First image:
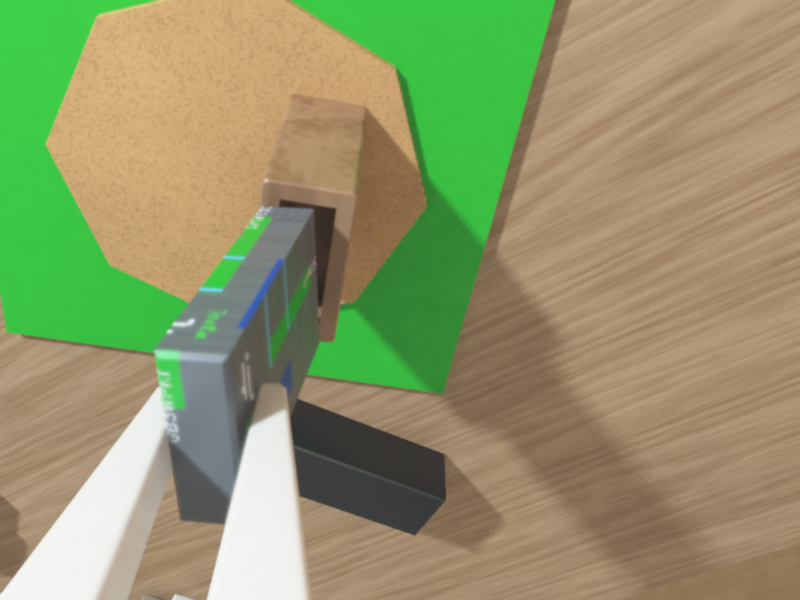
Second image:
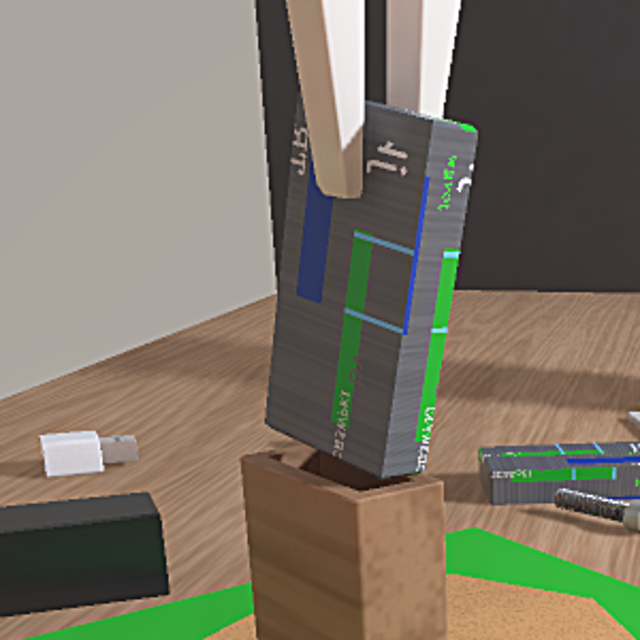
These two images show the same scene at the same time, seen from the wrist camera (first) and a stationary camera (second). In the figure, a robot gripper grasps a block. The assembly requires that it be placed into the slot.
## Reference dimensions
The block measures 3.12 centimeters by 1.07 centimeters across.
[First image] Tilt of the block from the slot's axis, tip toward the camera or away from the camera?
away

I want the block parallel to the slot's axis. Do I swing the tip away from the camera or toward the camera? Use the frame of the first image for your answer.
toward

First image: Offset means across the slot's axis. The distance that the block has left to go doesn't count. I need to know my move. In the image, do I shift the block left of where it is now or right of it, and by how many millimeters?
Right of it, 1.2 mm

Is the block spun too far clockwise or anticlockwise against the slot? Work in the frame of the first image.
anticlockwise

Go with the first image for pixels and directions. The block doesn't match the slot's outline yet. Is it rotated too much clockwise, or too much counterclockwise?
It's rotated too much counterclockwise.

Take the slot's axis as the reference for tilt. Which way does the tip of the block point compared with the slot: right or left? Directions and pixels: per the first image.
Right

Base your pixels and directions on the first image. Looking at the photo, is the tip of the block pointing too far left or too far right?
It's pointing too far right.

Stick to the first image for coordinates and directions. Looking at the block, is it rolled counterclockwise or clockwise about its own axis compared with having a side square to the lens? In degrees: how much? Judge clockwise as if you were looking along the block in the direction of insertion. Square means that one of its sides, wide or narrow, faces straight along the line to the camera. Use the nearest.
counterclockwise, 28°
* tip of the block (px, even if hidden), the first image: (292, 275)
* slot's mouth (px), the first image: (300, 267)
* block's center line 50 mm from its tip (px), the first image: (219, 412)
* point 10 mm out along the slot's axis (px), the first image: (294, 295)
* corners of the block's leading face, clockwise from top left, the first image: (266, 208), (310, 211), (316, 337), (276, 334)
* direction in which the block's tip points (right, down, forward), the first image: [0.11, -0.45, 0.88]
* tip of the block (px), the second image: (342, 450)
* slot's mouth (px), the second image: (338, 467)
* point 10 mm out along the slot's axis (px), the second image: (334, 413)
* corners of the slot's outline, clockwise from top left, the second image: (265, 456), (318, 446), (415, 480), (360, 492)
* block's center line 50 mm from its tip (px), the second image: (379, 162)
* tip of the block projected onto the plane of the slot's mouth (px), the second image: (343, 466)
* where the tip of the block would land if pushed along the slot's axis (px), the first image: (294, 267)

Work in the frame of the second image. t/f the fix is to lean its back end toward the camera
false

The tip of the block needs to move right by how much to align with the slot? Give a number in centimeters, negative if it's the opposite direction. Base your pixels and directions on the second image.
-0.10

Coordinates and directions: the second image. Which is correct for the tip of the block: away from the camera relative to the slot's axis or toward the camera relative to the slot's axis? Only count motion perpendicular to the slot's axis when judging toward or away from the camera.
away

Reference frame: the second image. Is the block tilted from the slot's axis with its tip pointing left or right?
left

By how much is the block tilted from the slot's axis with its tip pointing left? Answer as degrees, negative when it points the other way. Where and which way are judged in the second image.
10
